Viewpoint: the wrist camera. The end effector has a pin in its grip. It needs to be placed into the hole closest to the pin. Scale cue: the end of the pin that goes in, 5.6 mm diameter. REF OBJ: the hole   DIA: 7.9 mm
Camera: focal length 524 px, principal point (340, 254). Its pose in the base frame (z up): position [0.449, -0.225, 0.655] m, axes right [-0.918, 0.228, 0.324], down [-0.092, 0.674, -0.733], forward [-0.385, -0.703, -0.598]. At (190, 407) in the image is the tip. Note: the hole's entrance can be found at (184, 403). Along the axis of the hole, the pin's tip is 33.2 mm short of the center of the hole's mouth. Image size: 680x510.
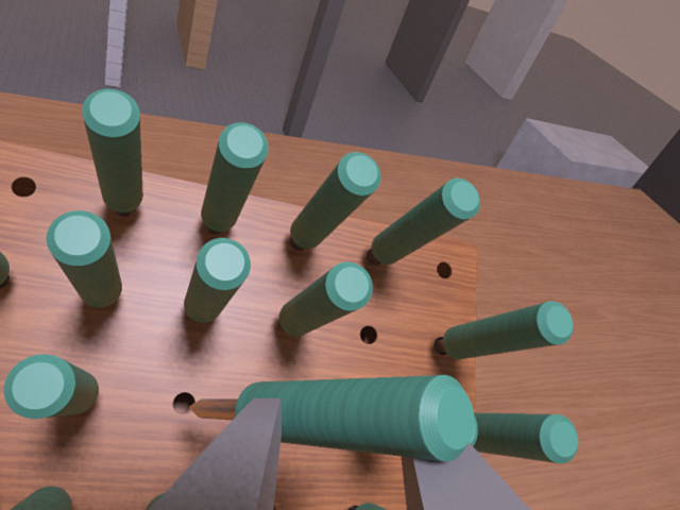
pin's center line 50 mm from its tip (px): (287, 411)
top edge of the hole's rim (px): (185, 391)
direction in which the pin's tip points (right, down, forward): [-0.65, 0.20, 0.73]
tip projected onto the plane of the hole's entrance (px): (184, 407)
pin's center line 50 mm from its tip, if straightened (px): (206, 408)

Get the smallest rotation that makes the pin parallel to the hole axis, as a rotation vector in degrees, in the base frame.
[1, 18, -12]

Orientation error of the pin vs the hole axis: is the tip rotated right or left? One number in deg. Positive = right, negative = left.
-22

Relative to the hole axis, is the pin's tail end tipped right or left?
right

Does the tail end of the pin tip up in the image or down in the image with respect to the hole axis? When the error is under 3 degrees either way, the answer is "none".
none

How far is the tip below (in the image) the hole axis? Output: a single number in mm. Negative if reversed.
1.4

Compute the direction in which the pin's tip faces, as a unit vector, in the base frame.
[0.30, -0.53, -0.79]
